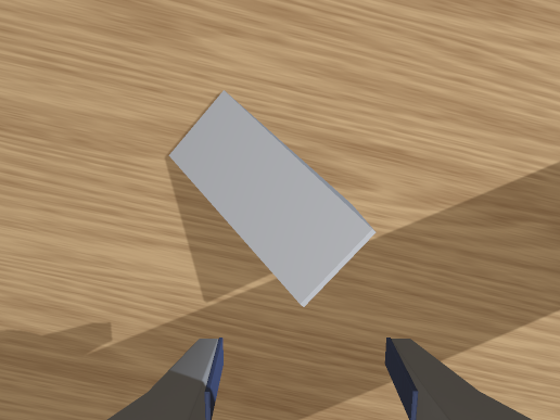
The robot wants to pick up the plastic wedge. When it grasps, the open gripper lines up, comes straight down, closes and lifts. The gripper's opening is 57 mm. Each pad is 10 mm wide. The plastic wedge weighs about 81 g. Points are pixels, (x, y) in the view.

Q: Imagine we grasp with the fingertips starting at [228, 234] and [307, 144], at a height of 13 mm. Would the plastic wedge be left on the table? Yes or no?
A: No
